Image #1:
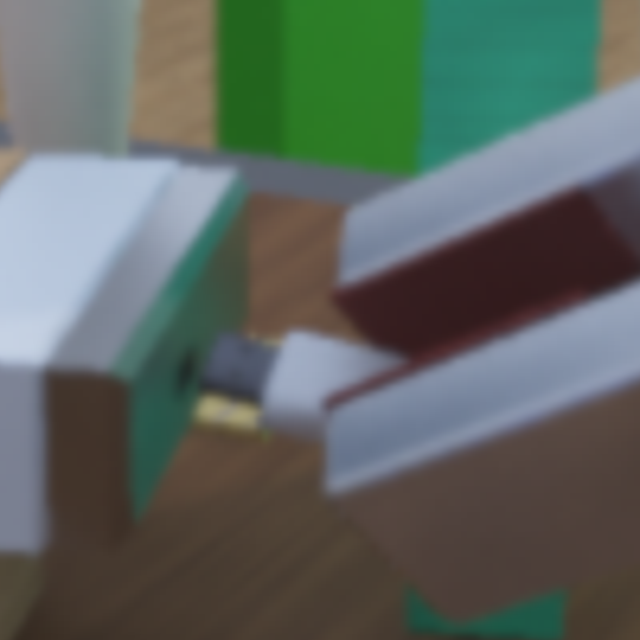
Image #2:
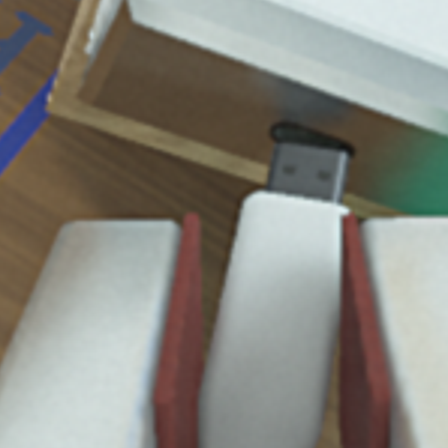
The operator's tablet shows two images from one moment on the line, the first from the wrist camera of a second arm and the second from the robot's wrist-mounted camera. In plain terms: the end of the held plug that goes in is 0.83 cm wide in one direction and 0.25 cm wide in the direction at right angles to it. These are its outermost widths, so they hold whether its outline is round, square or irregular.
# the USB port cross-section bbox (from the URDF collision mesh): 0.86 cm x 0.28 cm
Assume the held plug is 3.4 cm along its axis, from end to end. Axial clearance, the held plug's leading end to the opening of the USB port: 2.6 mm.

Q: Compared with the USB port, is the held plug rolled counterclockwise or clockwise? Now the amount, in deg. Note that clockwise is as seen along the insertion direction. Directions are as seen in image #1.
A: 24.5 degrees counterclockwise

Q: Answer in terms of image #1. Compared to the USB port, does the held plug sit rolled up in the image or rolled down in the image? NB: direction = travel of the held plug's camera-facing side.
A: Down

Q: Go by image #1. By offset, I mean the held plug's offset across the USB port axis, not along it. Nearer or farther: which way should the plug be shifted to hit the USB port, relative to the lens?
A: Farther

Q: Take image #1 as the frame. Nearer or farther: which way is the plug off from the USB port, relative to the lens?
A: Nearer

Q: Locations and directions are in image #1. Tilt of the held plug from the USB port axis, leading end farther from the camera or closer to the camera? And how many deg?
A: 2.2 degrees closer

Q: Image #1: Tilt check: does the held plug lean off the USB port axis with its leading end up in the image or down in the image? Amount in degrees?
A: 10.2 degrees up

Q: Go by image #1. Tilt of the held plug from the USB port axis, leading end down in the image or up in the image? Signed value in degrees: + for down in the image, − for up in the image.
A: -10.2
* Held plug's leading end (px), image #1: (208, 362)
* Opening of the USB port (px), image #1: (185, 372)
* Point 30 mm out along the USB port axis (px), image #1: (481, 393)
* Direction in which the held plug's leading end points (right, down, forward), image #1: [-0.94, -0.25, 0.24]
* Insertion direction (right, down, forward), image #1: [-0.95, -0.08, 0.29]
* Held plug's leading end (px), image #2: (312, 151)
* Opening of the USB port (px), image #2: (312, 142)
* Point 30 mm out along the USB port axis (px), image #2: (290, 406)
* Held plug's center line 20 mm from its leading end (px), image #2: (276, 331)
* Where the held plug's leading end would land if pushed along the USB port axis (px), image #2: (313, 132)
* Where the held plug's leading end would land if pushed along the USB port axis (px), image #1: (184, 360)
